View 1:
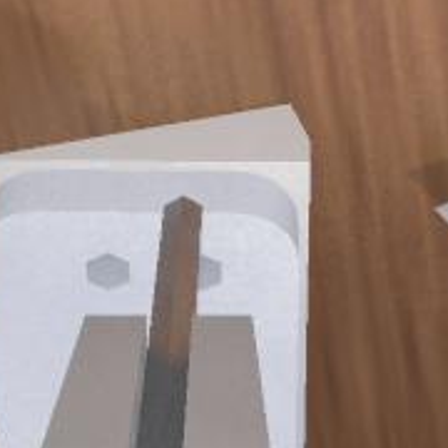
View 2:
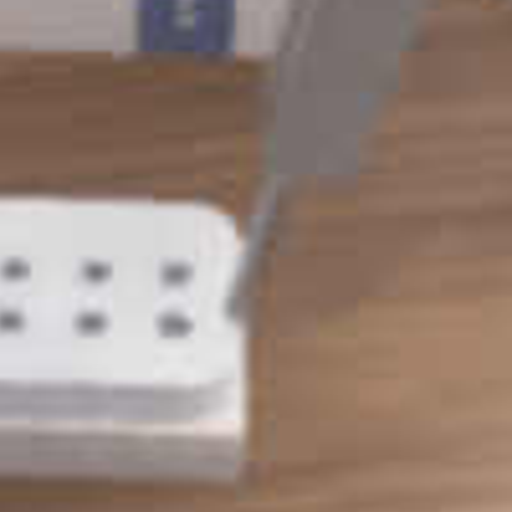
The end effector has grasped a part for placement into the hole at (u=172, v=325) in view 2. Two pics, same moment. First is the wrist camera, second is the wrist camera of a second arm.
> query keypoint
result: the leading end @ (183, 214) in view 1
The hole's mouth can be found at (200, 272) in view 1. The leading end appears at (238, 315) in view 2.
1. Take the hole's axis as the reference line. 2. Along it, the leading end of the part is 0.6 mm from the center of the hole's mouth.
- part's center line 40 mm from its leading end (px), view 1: (165, 419)
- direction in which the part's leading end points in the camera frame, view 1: [0.00, -0.25, 0.97]
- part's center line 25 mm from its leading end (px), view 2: (286, 180)
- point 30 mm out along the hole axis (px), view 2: (175, 154)
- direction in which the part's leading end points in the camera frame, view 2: [-0.22, 0.65, 0.73]
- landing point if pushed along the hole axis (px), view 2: (238, 319)
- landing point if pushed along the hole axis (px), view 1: (183, 211)

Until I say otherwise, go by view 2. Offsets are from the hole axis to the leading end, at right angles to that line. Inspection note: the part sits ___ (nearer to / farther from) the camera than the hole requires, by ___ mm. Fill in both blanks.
Farther from, 2 mm

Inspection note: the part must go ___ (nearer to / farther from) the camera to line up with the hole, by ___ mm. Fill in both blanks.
Nearer to, 2 mm

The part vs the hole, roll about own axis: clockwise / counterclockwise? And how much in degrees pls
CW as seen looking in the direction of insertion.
0 degrees

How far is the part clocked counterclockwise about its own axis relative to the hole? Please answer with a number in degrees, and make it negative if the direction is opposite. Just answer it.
0

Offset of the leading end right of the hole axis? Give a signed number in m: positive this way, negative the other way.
0.009

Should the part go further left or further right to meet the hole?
left

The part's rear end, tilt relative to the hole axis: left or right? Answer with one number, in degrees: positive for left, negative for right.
-12

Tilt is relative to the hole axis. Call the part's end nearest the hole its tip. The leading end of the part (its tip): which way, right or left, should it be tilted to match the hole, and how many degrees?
Right, 12°
